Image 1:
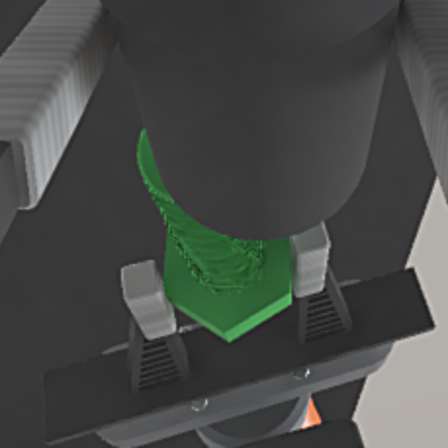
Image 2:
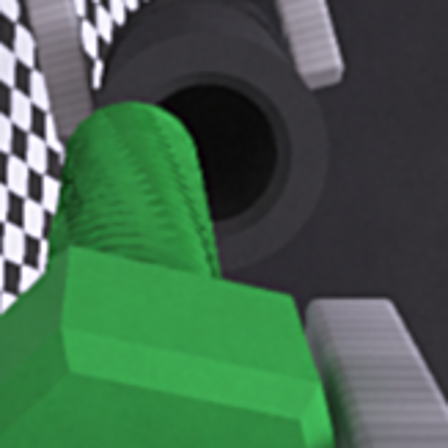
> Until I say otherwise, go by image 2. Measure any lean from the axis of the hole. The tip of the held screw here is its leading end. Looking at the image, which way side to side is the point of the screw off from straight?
Left
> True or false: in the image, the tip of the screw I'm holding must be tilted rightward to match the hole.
True
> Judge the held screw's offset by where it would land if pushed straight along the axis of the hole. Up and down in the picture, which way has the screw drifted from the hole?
Down
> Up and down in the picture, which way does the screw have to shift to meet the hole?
Up
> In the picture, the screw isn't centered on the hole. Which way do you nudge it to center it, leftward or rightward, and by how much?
Rightward, 11.4 mm
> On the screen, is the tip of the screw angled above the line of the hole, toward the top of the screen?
Yes
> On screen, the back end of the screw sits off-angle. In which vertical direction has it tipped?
Down
